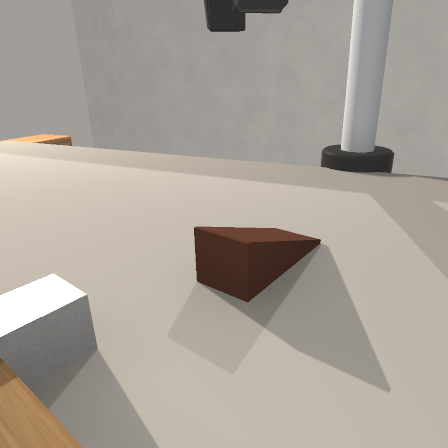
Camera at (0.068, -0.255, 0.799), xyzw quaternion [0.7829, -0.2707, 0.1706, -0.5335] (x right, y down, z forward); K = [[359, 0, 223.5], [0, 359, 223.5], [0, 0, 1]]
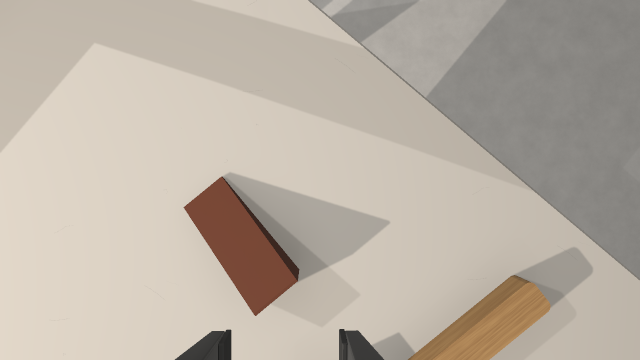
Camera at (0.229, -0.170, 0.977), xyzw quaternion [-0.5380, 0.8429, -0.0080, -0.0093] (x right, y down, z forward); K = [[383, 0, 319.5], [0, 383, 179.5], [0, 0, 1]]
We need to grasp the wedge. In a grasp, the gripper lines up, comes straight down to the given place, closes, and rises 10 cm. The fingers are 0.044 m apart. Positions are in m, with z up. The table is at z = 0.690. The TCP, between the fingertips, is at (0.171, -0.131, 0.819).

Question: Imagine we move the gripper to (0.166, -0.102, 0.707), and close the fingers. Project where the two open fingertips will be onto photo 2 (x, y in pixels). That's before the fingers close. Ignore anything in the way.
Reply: (229, 303) and (292, 303)

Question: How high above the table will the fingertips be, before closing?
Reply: 0.017 m

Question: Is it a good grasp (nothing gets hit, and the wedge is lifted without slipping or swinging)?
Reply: No.
